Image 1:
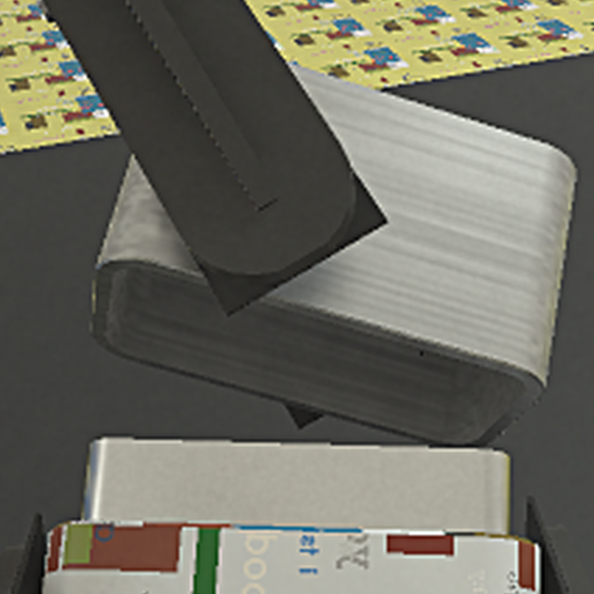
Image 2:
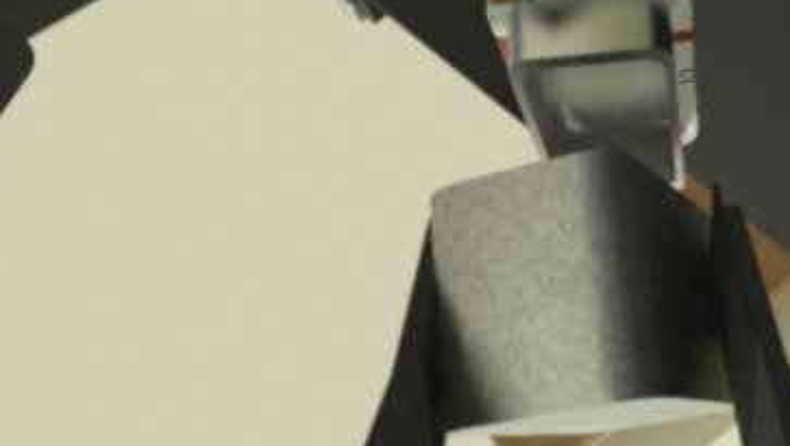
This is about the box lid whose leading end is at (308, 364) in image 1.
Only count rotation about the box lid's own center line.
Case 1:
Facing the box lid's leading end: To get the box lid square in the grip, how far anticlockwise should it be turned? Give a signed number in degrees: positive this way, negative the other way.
22
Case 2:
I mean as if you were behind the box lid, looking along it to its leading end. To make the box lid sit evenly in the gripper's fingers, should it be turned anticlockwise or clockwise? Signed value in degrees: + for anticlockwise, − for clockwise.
-22
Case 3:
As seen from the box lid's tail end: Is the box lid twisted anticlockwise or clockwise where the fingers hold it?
Anticlockwise
